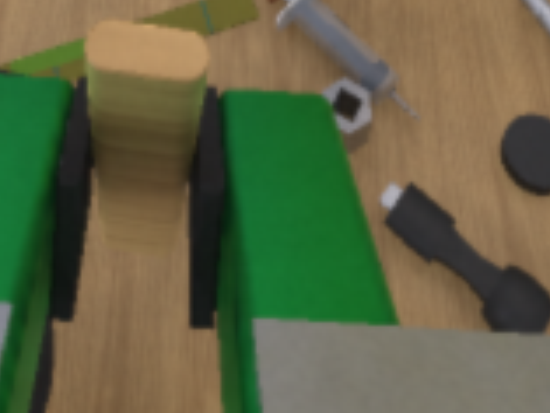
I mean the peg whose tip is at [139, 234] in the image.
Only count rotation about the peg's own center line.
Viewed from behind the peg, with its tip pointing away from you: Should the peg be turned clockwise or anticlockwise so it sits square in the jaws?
anticlockwise
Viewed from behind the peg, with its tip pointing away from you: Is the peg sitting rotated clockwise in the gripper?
yes
